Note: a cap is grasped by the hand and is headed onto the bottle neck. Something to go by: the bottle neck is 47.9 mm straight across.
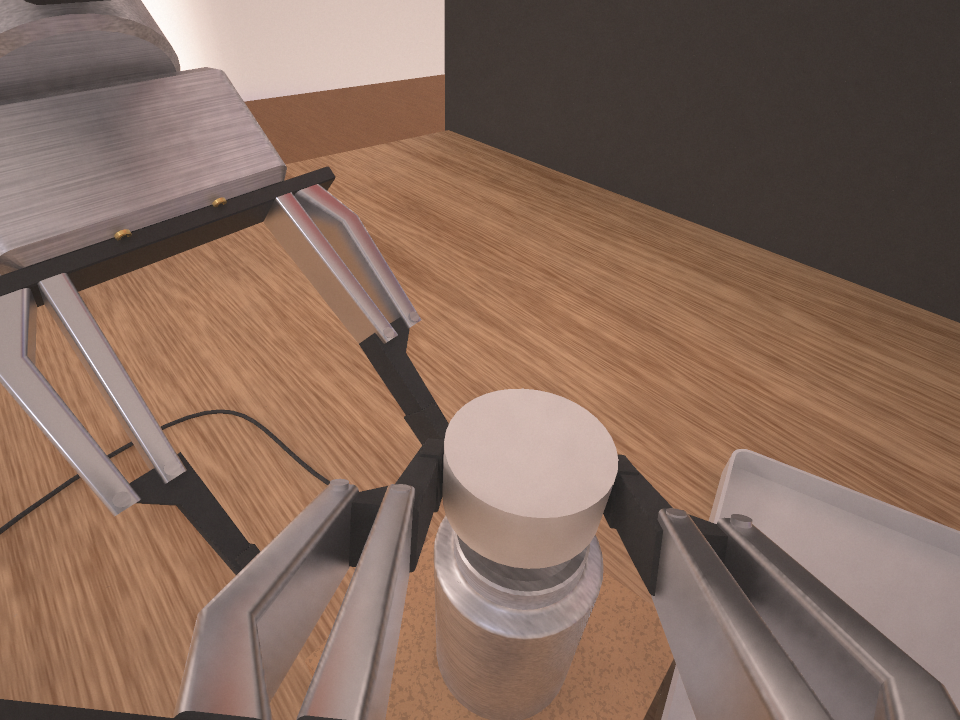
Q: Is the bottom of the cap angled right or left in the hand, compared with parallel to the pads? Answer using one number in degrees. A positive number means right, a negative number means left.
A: -1
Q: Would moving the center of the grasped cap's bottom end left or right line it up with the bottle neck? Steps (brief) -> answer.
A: Bottom at (521, 496), bottle neck at (522, 527)
Gap along the axis ≈ 15.1 mm
Pushed straight on, it lands at (517, 522)
Its miss has a component of 5.6 px left
Scale that way ≈ 2.87 px/mm
Offset = 5.6 / 2.87 = 2.0 mm
=> right
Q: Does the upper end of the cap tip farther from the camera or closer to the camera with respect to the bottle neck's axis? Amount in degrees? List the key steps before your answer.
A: If it were straight, the cap would be seen about 37° from end-on
It's seen about 39° from end-on
Its upper end leans 39 - 37 = 2° farther from the camera, so its bottom points closer to the camera
=> 2° farther
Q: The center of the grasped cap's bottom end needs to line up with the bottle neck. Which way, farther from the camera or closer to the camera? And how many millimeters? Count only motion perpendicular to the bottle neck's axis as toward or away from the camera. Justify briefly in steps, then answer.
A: Bottom at (521, 496), bottle neck at (522, 527)
Gap along the axis ≈ 15.1 mm
Pushed straight on, it lands at (517, 522)
Its miss has a component of 4.2 px farther from the camera
Scale that way ≈ 2.46 px/mm
Offset = 4.2 / 2.46 = 1.7 mm
=> 1.7 mm closer
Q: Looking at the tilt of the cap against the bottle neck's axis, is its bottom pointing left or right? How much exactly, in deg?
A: 1° left
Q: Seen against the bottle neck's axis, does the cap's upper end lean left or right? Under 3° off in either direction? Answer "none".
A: none
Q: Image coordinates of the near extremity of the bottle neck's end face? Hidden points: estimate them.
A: (512, 589)
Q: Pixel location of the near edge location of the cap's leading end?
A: (509, 566)
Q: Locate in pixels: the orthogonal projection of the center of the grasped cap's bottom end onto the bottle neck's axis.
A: (526, 501)
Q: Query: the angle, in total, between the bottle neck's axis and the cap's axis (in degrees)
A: 2
